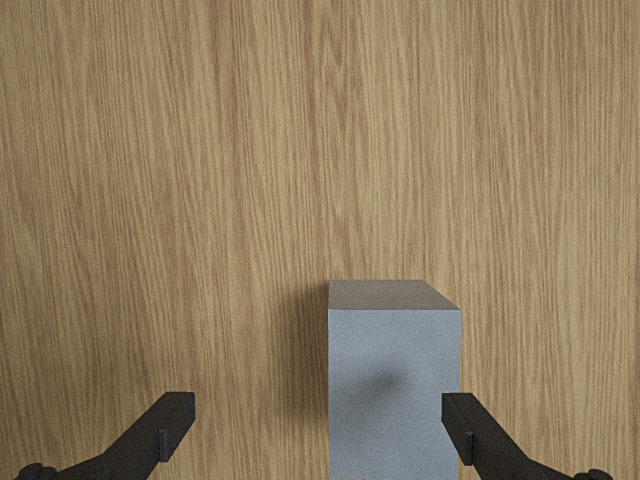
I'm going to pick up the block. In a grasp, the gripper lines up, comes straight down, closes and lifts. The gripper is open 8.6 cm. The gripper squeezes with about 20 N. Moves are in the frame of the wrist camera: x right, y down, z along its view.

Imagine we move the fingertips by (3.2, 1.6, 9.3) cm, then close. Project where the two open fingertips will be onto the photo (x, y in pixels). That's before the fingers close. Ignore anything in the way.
(299, 365) and (444, 365)

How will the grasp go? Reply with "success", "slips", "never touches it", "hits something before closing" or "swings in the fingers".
success
